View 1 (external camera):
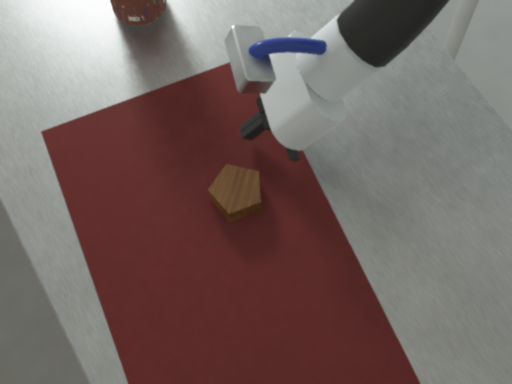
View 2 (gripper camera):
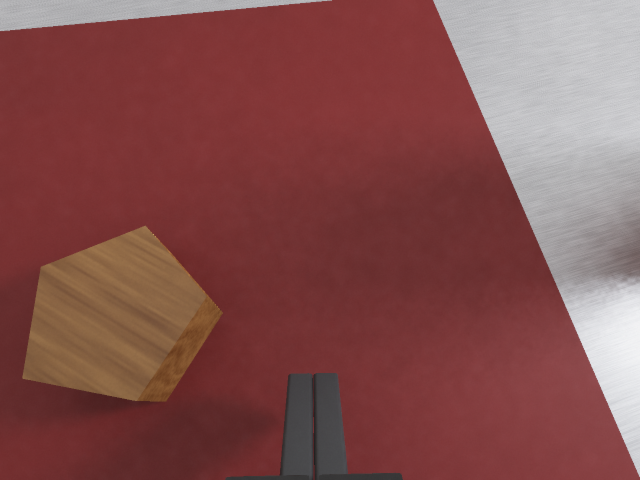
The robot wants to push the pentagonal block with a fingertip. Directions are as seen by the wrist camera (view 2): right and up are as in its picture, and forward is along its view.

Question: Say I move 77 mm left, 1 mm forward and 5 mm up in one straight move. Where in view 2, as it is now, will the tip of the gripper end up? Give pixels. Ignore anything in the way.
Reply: [72, 373]

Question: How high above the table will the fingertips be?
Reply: 15 mm

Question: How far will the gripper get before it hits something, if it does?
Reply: About 39 mm
